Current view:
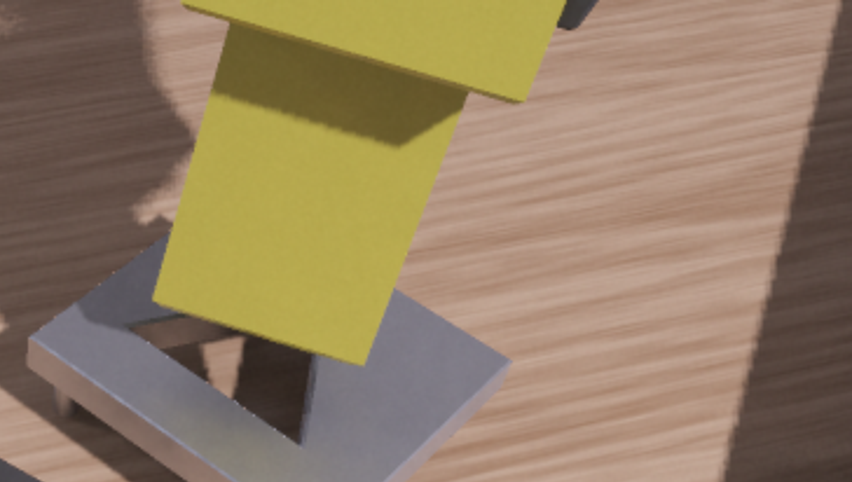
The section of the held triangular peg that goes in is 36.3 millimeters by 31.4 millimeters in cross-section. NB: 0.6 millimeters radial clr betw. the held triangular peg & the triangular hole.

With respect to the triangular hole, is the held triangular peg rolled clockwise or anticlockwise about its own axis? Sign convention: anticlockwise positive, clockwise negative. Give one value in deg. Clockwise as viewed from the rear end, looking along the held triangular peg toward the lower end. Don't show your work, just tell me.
26
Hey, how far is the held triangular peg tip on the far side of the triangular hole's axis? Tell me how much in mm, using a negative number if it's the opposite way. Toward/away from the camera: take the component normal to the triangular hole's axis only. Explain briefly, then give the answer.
Lower end at (263, 312), triangular hole at (252, 350)
Gap along the axis ≈ 9.5 mm
Pushed straight in, it lands at (254, 351)
Its miss has a component of 0.2 px nearer to the camera
Scale that way ≈ 4.1 px/mm
Offset = 0.2 / 4.1 = 0.0 mm
Answer: 0.0
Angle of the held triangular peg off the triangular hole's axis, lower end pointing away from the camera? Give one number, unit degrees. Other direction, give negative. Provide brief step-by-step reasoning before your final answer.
If it were straight, the held triangular peg would be seen about 46° from end-on
It's seen about 65° from end-on
Its rear end leans 65 - 46 = 19° further from the camera, so its lower end points nearer to the camera
Answer: -19
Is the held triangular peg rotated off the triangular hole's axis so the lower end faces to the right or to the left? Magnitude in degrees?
4° left
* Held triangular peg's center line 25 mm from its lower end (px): (308, 175)
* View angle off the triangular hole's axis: 45°
